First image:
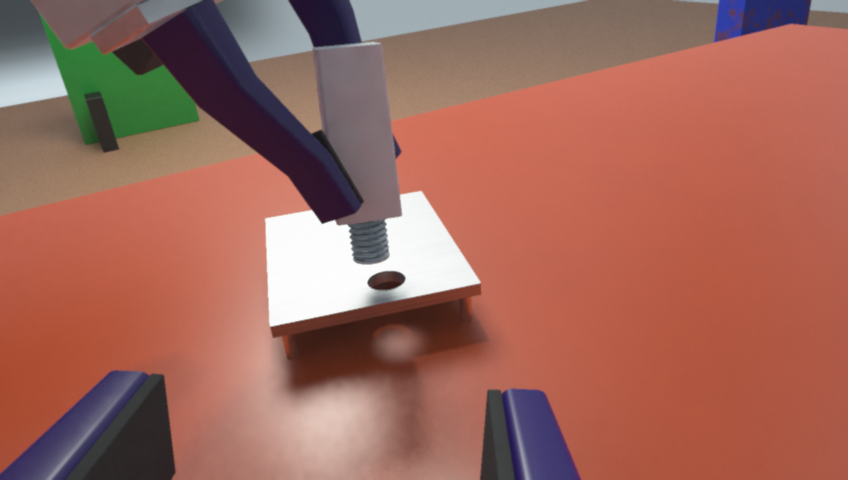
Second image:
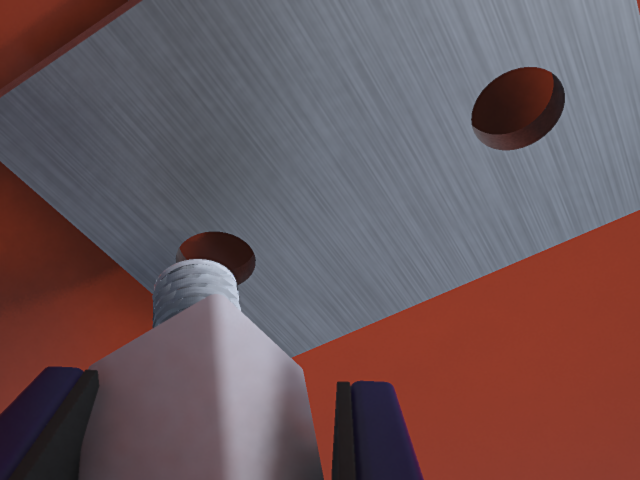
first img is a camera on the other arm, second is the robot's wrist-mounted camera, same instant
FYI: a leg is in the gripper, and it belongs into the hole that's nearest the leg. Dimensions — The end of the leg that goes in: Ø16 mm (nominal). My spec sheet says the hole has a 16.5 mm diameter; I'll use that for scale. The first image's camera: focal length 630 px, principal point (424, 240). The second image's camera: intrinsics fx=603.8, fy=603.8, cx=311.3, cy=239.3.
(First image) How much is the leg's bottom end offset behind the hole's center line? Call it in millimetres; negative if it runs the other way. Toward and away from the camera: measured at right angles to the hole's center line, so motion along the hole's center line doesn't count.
-0.7
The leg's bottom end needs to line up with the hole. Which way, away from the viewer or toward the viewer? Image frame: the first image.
Away
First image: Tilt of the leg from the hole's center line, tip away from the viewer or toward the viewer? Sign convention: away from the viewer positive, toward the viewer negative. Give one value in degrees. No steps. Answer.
-7
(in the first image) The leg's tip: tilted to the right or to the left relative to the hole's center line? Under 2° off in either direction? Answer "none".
none
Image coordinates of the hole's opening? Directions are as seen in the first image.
(386, 280)
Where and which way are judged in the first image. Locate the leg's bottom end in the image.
(371, 258)
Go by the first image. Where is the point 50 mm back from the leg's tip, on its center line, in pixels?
(356, 137)
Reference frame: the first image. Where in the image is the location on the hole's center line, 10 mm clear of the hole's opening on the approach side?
(383, 259)
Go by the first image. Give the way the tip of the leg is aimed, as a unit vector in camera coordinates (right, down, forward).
[0.08, 0.94, 0.34]
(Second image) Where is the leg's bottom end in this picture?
(195, 288)
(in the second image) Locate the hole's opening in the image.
(216, 261)
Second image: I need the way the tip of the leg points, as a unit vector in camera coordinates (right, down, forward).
[-0.19, -0.62, 0.76]
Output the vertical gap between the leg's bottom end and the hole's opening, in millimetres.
11.8 mm
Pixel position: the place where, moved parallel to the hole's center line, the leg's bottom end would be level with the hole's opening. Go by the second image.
(200, 247)
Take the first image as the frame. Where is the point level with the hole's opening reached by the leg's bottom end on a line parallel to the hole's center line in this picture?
(374, 282)
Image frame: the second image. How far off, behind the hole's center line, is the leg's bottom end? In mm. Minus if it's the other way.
-3.6
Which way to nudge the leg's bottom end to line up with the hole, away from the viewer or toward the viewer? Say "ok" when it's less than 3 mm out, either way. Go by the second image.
Away
